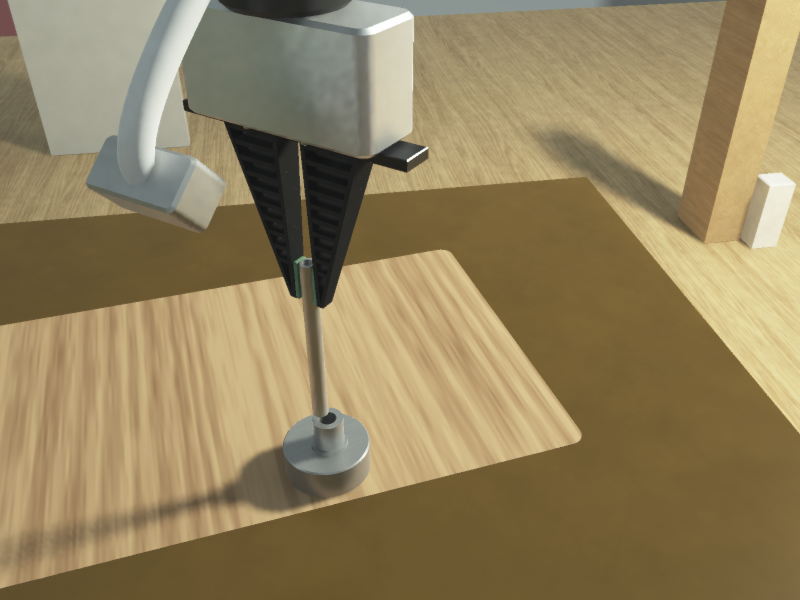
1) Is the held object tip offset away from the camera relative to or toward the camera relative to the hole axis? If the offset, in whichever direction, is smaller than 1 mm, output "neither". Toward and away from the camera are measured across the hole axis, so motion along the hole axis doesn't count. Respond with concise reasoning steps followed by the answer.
Tip at [320, 411], hole at [327, 418]
Gap along the axis ≈ 6.1 mm
Pushed straight in, it lands at [321, 419]
Its miss has a component of 0.3 px toward the camera
Scale that way ≈ 1.13 px/mm
Offset = 0.3 / 1.13 = 0.3 mm
=> neither
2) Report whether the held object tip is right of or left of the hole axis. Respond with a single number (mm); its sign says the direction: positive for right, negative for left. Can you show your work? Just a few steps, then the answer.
Tip at [320, 411], hole at [327, 418]
Gap along the axis ≈ 6.1 mm
Pushed straight in, it lands at [321, 419]
Its miss has a component of 6.5 px left
Scale that way ≈ 1.64 px/mm
Offset = 6.5 / 1.64 = 4.0 mm
=> -4.0
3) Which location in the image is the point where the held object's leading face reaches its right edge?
[328, 411]
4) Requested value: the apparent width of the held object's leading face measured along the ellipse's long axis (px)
16 px
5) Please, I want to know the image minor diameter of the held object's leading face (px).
11 px
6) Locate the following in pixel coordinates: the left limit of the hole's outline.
[318, 419]
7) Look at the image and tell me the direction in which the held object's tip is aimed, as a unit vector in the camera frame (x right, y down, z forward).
[0.00, 0.82, 0.57]
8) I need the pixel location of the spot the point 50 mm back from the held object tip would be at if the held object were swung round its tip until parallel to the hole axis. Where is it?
[315, 347]
